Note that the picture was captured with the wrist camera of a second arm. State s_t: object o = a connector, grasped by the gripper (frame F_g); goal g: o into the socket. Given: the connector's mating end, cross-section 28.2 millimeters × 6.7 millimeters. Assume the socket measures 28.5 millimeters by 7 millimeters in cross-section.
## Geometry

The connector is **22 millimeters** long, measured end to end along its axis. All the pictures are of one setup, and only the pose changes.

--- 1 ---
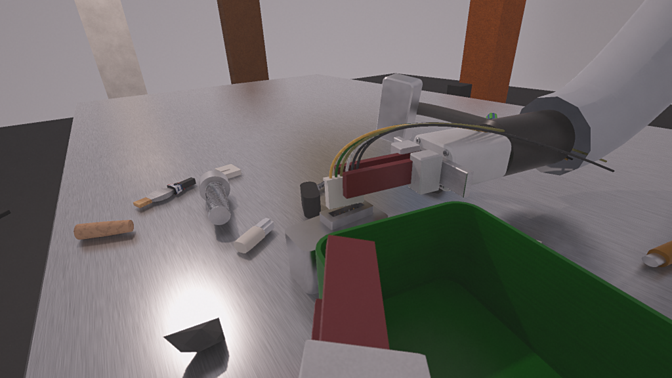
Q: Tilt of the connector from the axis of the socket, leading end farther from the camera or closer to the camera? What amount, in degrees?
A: Closer, 6 degrees
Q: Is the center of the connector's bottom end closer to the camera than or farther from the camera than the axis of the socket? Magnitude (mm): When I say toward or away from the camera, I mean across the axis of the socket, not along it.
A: Farther, 1.8 mm
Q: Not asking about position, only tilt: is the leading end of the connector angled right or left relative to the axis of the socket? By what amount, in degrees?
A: Right, 1 degree
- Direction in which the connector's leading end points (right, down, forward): [0.05, 0.93, 0.35]

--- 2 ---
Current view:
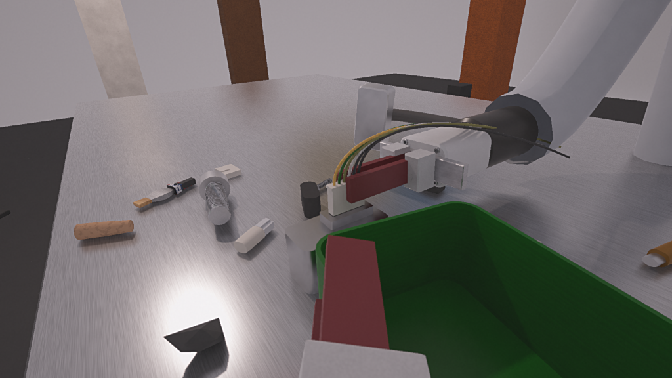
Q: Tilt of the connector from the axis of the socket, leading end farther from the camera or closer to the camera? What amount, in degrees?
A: 0 degrees
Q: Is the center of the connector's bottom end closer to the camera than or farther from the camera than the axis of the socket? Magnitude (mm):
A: Farther, 0.1 mm
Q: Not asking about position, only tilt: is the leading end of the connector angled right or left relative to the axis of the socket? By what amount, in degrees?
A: 0 degrees
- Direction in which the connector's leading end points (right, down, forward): [0.03, 0.89, 0.45]

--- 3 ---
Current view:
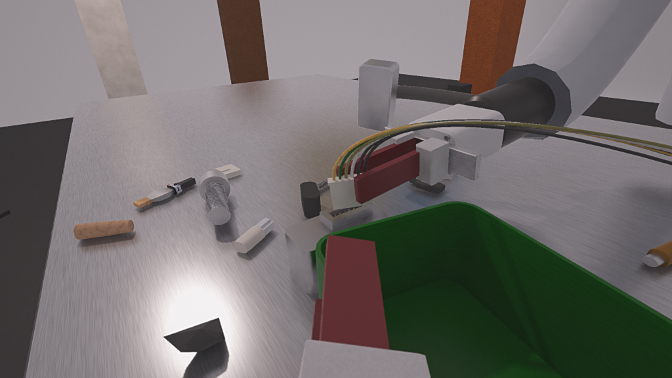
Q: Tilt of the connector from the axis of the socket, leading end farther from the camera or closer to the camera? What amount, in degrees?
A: Farther, 4 degrees
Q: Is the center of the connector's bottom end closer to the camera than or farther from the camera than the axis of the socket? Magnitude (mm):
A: Closer, 6.0 mm
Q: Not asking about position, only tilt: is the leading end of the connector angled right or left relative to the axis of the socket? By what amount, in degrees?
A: Right, 5 degrees
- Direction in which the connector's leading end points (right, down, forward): [0.13, 0.86, 0.50]

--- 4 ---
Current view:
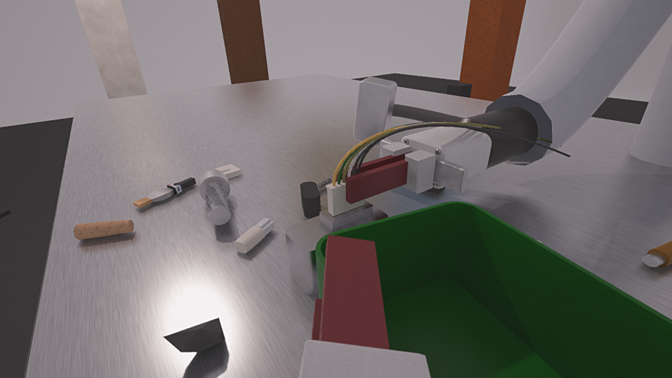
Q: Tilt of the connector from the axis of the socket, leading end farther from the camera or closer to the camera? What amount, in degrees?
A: 0 degrees
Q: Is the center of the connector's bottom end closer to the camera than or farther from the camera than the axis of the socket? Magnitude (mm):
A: 0.0 mm
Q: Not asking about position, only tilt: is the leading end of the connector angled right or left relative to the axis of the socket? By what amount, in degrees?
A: 0 degrees
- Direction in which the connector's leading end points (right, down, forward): [0.03, 0.89, 0.45]
